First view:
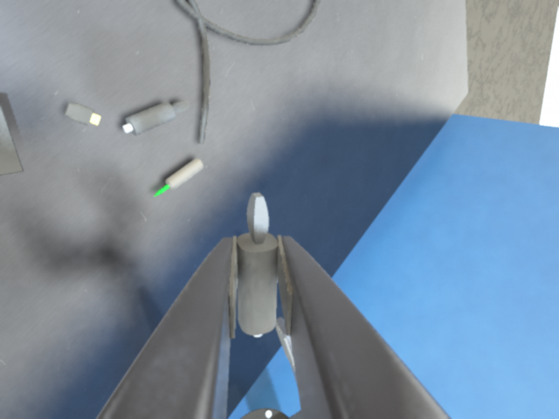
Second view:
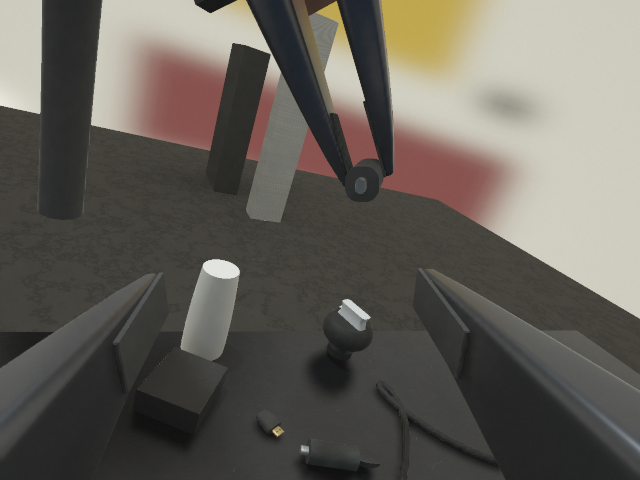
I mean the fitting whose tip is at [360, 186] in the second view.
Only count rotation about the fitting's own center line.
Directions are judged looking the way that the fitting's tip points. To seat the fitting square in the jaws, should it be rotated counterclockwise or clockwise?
clockwise

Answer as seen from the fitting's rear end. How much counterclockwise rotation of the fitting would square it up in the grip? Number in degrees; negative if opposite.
-17

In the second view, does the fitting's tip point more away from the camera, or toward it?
toward

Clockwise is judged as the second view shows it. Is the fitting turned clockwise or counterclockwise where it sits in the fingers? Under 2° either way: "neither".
clockwise

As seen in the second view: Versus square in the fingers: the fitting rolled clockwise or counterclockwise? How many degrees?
clockwise, 17°
